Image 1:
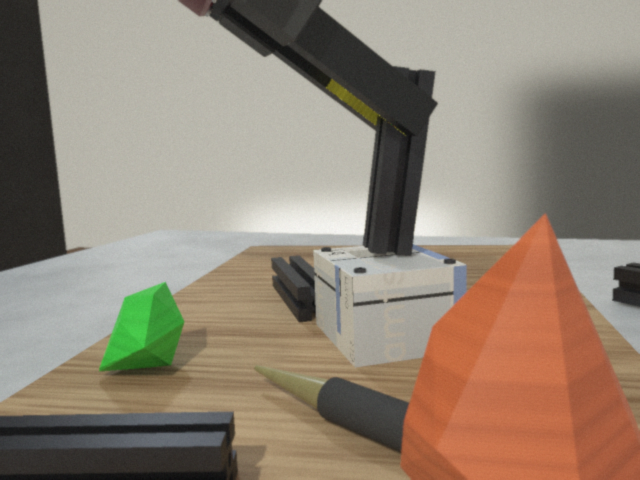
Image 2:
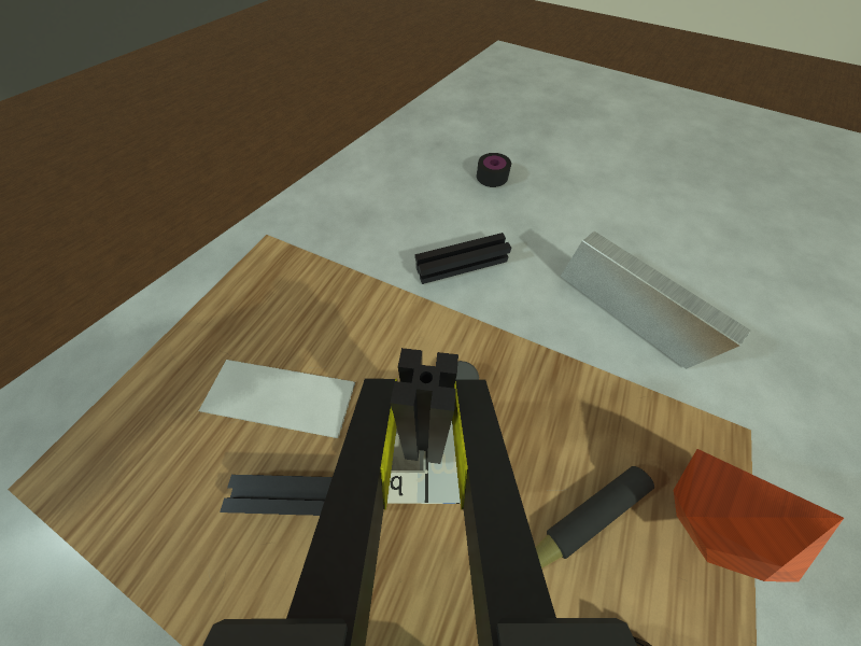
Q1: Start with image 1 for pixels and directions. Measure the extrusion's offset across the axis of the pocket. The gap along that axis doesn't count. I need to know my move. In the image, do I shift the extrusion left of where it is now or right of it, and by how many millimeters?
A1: Left of it, 7.2 mm

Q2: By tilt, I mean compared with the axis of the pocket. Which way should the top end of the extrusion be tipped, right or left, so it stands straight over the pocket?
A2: It should be tipped left.

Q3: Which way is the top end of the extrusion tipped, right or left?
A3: It's tipped right.

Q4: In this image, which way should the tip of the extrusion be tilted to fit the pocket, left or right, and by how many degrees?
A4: Right, 8 degrees

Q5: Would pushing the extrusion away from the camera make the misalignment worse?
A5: No

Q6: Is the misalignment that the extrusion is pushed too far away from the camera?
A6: No
